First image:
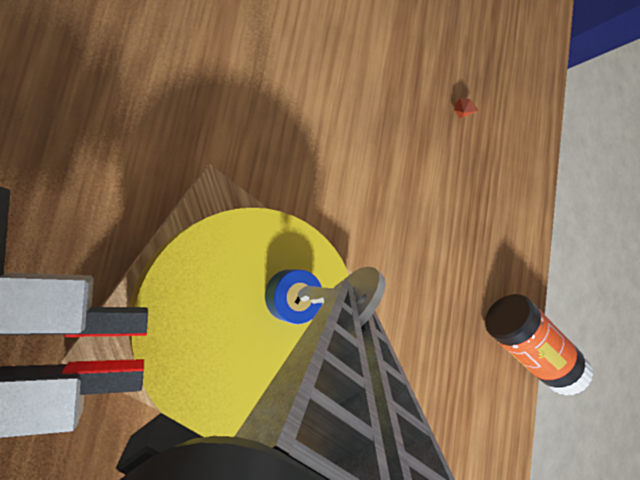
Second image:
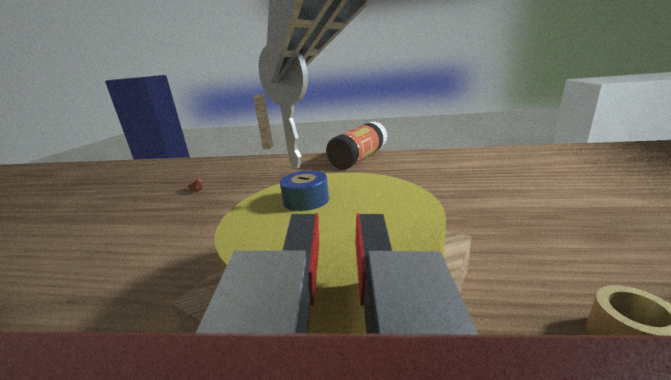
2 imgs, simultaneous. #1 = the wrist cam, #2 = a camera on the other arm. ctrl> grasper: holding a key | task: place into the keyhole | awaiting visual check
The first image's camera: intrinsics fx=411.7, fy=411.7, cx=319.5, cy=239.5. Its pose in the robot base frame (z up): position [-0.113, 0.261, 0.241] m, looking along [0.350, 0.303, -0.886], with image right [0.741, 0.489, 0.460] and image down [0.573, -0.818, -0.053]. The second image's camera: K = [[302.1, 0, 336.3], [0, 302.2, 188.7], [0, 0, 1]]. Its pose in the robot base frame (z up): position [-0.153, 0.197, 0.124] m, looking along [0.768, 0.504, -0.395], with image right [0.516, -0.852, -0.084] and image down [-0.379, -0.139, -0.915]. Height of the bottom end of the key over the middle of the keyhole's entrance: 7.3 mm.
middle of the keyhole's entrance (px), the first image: (299, 296)
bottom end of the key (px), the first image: (300, 293)
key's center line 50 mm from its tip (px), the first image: (362, 301)
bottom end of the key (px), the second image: (296, 167)
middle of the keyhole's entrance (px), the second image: (303, 178)
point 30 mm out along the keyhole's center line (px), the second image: (295, 120)
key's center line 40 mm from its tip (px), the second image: (283, 83)
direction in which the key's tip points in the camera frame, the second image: [0.09, 0.91, 0.40]
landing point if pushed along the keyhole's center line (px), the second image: (298, 181)
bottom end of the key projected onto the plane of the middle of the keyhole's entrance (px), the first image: (293, 292)
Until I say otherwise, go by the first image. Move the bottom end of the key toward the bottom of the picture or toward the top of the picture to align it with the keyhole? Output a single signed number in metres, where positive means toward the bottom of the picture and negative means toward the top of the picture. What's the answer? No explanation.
+0.002
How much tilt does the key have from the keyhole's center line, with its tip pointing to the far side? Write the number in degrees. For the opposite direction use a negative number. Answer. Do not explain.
+0.6
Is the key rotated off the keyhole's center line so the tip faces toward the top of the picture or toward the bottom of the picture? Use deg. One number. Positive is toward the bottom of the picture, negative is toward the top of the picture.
+0.4
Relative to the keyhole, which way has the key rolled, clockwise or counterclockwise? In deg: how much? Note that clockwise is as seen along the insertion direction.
clockwise, 3.3 degrees
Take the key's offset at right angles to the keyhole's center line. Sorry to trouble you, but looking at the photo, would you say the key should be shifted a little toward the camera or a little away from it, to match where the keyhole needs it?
away
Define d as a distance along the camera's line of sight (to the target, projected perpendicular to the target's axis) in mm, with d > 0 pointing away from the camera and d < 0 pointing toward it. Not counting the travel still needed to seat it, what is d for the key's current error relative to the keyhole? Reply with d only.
-3
